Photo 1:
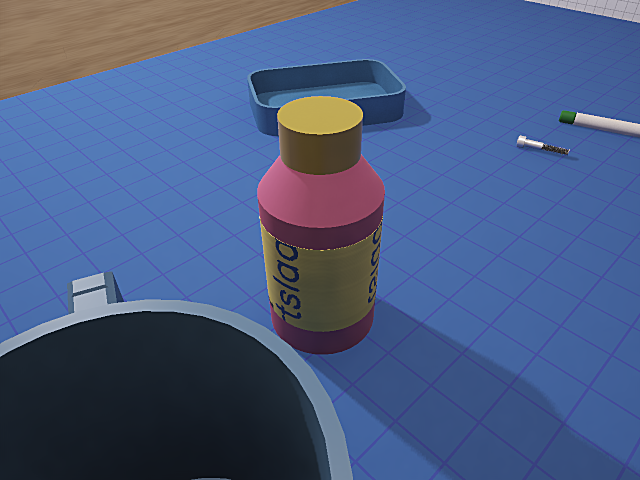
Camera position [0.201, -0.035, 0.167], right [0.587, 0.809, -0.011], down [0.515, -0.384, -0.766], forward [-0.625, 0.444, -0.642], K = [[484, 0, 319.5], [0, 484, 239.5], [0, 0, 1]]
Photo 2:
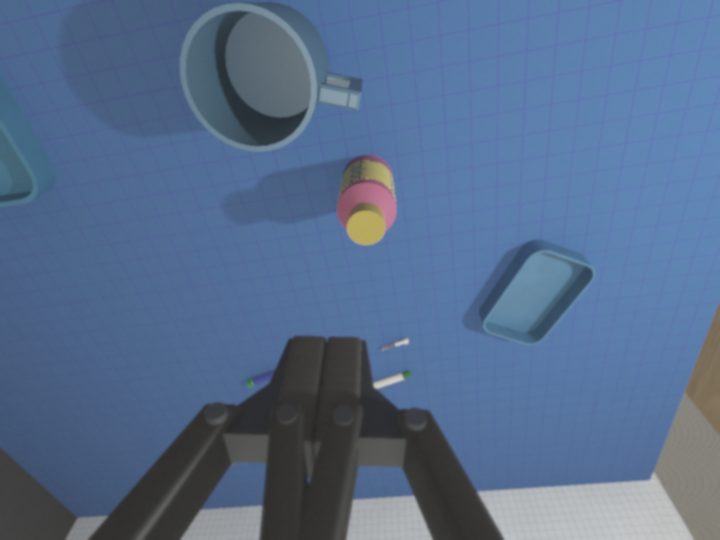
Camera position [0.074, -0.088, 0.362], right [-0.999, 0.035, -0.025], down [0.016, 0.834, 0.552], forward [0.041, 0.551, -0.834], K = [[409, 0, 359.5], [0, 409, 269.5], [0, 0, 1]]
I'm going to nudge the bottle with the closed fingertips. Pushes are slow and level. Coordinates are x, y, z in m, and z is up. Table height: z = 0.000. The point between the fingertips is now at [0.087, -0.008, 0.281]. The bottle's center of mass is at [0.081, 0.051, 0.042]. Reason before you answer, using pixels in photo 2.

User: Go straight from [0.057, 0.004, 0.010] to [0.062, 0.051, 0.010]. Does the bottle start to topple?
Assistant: Center of mass: [366, 197]
Path: [393, 129] to [387, 183]
The push is 0.010 m up, and the edge of the base is 0.023 m past the center of mass.
Tipping takes table friction over about 2.3, and most tables have less.
Answer: No
